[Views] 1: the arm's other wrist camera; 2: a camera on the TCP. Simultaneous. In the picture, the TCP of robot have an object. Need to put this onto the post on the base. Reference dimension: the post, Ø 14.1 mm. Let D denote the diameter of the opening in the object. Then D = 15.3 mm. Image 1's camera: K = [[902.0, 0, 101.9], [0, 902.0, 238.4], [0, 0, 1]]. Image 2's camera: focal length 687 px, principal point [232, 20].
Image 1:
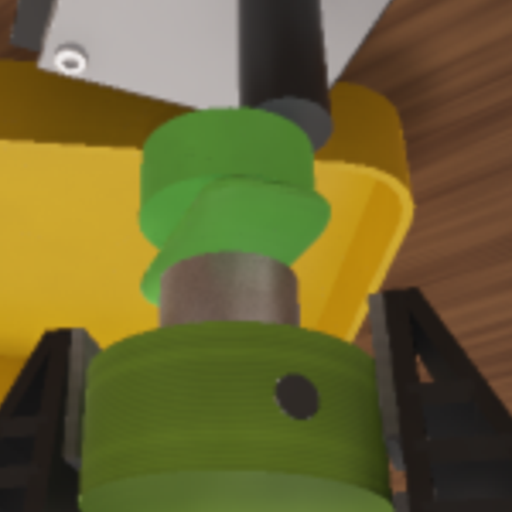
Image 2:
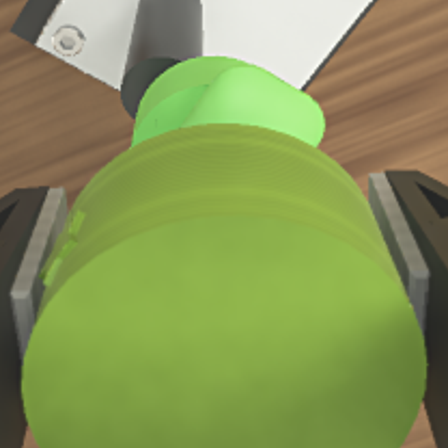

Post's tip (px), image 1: [285, 130]
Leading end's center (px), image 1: [225, 158]
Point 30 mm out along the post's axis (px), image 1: [294, 296]
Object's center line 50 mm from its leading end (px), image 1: [232, 495]
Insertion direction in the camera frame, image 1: [0.08, -0.81, 0.58]
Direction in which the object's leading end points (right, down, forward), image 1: [0.05, -0.87, 0.50]
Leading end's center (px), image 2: [213, 127]
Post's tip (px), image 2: [161, 93]
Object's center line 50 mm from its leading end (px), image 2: [226, 371]
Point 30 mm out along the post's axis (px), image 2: [150, 210]
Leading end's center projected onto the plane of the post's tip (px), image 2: [212, 107]
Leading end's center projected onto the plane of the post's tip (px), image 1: [225, 127]

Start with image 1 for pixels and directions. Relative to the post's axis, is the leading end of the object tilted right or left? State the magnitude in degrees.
0°

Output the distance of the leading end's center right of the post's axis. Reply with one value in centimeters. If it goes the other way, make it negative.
-0.90

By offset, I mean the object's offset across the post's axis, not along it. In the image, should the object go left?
No

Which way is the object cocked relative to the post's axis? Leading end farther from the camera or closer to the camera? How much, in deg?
Closer, 6°

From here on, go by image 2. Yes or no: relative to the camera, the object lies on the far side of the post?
Yes
